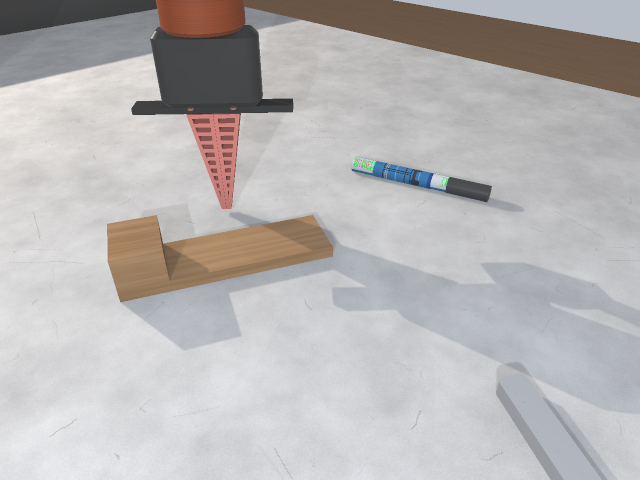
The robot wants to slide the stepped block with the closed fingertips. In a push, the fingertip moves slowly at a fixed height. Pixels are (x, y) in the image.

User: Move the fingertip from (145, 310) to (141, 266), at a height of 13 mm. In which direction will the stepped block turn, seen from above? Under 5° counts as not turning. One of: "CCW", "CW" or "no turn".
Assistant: CW
